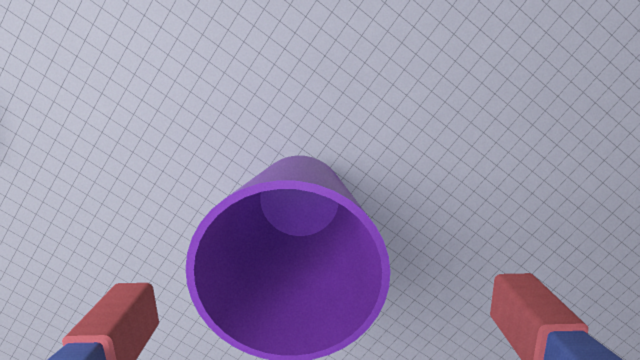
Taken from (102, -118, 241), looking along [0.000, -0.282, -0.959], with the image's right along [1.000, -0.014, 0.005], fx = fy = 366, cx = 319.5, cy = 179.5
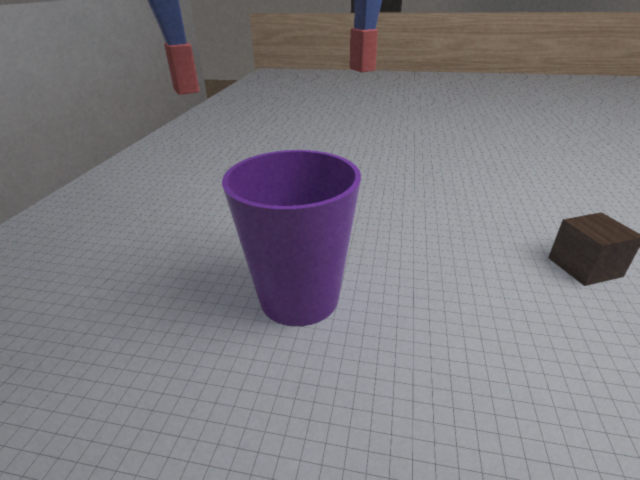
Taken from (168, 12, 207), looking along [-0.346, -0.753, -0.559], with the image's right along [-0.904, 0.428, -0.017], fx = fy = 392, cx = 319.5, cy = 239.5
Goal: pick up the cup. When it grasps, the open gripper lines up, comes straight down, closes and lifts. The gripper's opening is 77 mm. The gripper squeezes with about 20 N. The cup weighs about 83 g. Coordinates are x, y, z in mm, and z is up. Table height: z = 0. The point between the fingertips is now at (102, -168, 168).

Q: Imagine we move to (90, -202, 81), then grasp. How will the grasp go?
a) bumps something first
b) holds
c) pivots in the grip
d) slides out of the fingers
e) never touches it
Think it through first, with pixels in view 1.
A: Open fingertips: (217, 254) and (376, 250)
Their height above the table: 81 mm
Way in: a finger hits the cup at (388, 262).
Answer: a
